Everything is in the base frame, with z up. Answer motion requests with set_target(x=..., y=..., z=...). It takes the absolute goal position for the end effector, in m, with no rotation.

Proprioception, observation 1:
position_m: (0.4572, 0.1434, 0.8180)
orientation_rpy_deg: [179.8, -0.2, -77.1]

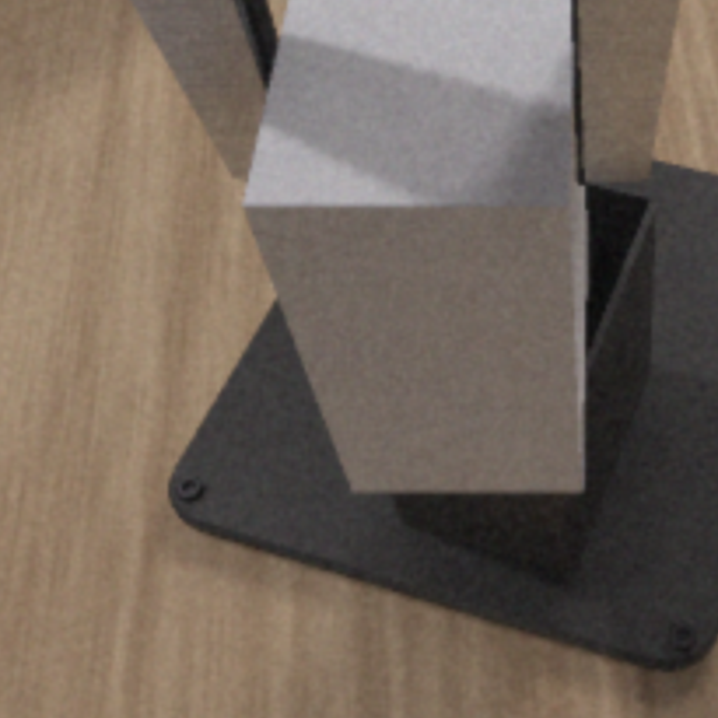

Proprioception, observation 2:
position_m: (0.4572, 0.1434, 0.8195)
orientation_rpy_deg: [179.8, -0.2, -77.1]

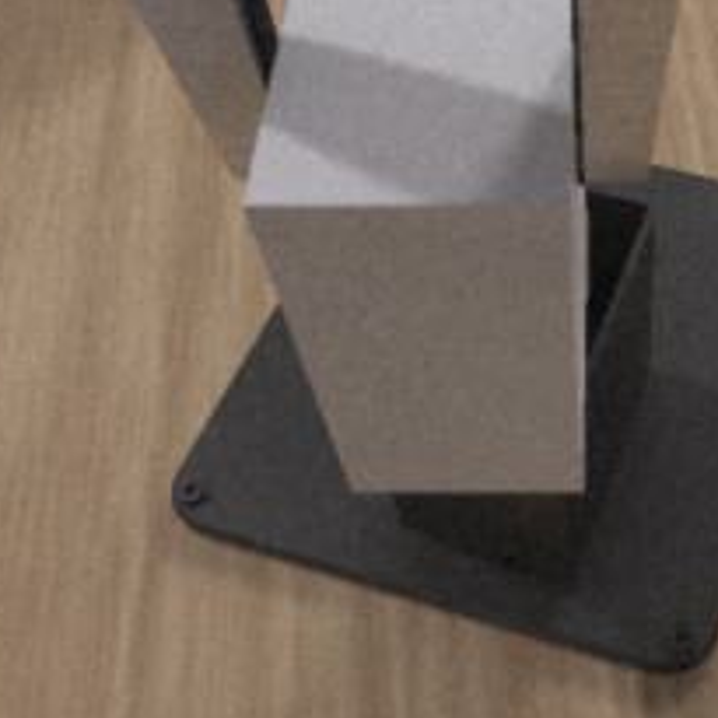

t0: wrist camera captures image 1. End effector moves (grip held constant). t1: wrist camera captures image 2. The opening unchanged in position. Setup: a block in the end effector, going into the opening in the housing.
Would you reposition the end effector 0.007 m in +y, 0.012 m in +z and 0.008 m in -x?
set_target(x=0.4492, y=0.1504, z=0.8315)
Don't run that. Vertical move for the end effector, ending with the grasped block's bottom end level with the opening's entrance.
set_target(x=0.4572, y=0.1434, z=0.8166)
